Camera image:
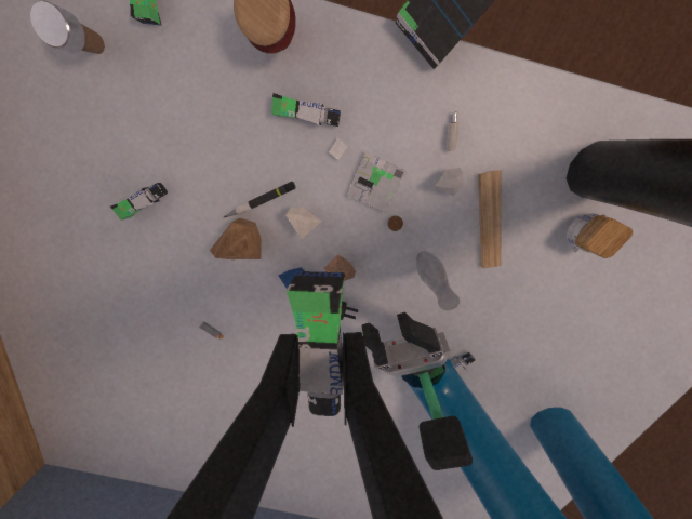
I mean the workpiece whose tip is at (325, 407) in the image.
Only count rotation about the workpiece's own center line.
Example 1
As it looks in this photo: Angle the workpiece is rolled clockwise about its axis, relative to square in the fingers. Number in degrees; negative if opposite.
6.4
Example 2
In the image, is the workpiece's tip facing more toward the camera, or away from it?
away
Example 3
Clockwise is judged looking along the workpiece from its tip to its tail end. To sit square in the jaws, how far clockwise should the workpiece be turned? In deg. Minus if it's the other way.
6.4
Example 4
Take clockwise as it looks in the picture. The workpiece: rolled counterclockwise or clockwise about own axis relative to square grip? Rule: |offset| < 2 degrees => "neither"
clockwise
